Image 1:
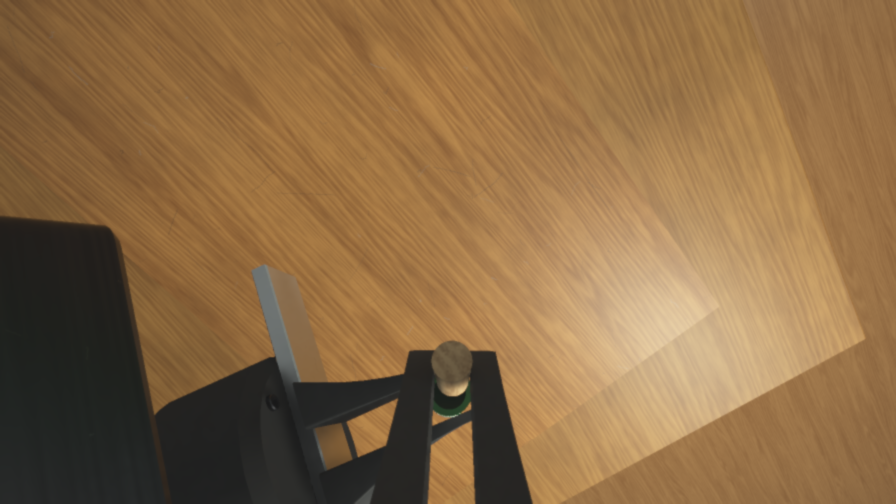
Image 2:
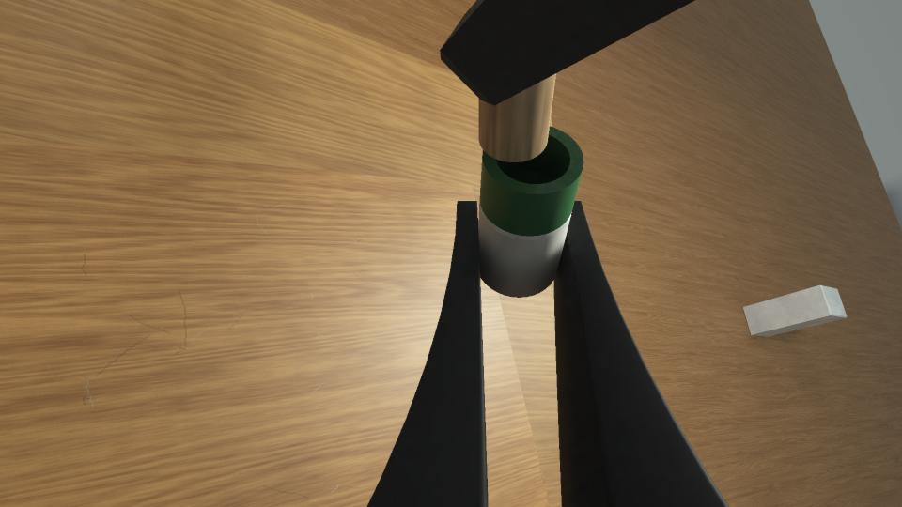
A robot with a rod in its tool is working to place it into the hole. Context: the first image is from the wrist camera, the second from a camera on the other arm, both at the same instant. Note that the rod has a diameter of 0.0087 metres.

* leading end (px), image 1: (452, 379)
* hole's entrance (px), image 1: (449, 391)
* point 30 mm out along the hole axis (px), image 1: (450, 382)
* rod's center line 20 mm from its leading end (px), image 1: (452, 369)
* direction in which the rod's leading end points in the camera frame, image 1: [0.01, 0.36, 0.93]
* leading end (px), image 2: (513, 137)
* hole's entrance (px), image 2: (532, 156)
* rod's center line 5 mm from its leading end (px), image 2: (515, 106)
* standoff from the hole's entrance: 1.4 mm
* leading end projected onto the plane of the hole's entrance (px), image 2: (512, 145)
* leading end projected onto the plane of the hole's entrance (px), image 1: (452, 380)
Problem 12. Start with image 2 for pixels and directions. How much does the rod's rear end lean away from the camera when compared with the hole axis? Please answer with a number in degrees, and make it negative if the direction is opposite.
-1
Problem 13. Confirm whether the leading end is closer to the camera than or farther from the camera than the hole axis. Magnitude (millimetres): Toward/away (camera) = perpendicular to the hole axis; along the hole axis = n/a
1.6 mm farther
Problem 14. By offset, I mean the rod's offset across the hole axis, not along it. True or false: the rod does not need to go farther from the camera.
True
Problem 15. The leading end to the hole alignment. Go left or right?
right
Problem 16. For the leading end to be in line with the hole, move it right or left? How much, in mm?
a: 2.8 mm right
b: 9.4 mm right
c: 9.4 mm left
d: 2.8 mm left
a
